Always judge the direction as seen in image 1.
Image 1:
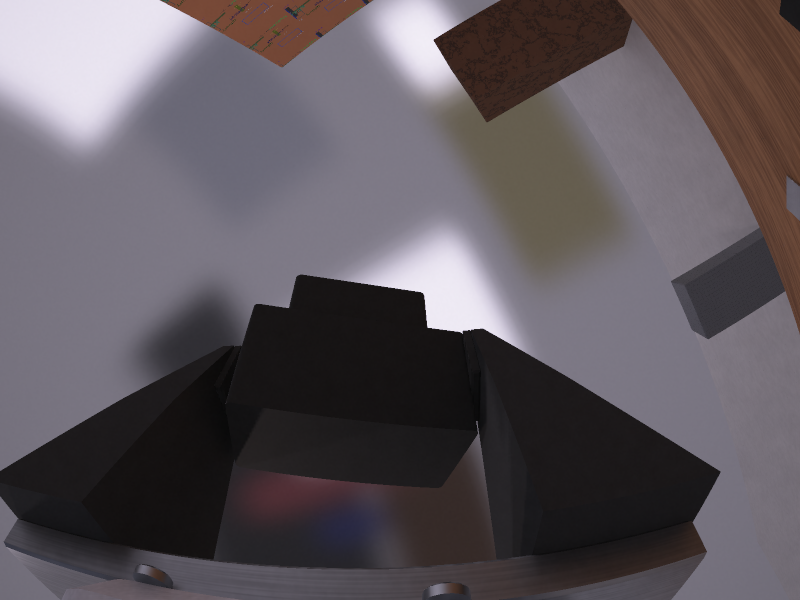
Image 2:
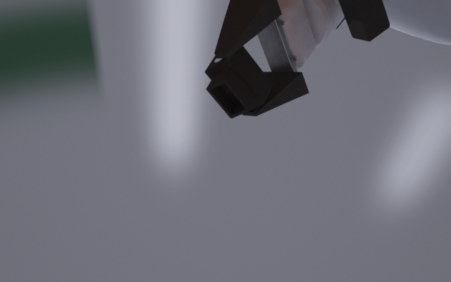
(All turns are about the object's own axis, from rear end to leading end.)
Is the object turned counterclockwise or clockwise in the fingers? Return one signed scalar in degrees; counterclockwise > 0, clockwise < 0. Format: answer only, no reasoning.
-17
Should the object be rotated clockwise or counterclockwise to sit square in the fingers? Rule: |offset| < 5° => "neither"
Counterclockwise
